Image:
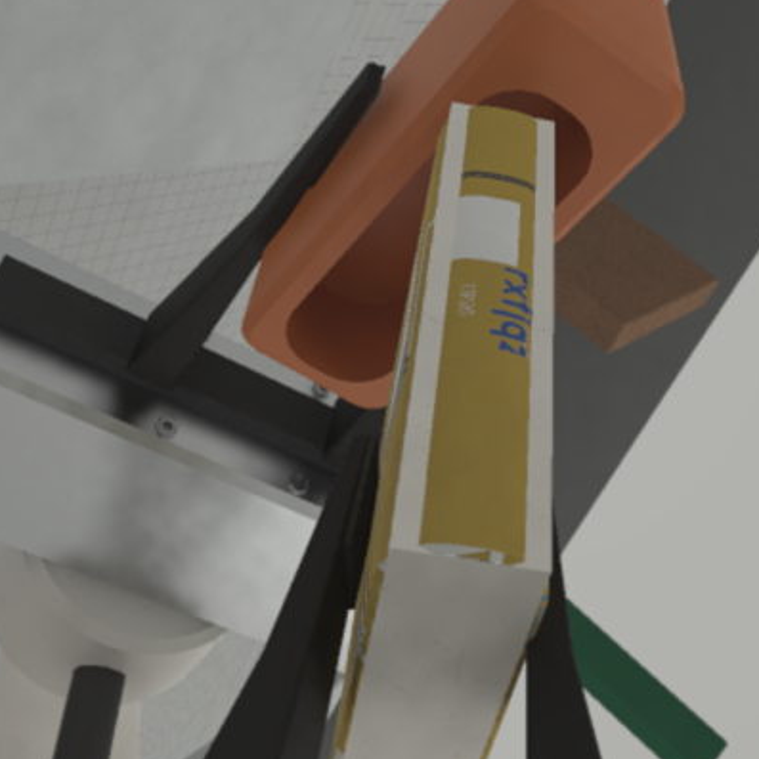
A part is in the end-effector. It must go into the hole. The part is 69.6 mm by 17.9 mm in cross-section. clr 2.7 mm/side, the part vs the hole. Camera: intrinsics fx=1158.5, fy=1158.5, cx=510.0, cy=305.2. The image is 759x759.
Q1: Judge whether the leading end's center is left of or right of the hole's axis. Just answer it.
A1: Right
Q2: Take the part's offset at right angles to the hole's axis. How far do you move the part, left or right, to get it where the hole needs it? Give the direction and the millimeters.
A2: 6.6 mm left
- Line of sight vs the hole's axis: 37°
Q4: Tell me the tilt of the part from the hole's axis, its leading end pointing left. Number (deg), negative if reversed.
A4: -1
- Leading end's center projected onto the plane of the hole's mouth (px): (467, 238)
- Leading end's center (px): (464, 280)
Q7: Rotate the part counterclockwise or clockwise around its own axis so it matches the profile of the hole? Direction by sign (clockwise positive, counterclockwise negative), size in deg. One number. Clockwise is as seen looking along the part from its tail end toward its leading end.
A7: 27
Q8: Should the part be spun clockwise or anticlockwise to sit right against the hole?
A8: clockwise
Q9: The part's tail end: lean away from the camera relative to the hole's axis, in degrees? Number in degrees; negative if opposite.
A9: 1
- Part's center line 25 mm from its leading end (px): (454, 382)
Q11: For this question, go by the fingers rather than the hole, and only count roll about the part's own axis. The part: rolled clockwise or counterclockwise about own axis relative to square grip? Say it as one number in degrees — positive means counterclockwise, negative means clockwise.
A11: -12
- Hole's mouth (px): (429, 250)
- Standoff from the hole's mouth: 12.0 mm
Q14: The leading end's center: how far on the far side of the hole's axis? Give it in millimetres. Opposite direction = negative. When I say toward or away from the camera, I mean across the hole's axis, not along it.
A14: -3.5
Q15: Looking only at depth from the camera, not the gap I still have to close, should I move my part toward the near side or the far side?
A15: Toward the far side.
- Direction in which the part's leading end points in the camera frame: [0.03, -0.65, 0.76]
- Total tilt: 2°
